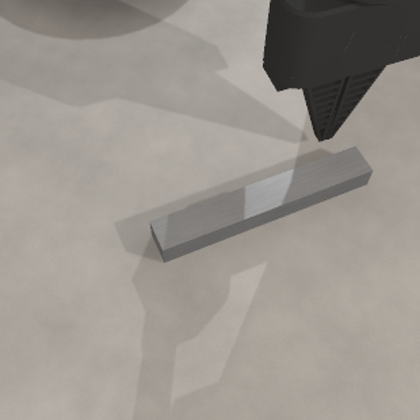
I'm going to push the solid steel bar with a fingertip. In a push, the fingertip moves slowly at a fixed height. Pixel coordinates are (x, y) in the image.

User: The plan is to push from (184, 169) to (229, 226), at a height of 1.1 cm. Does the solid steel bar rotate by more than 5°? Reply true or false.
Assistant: true
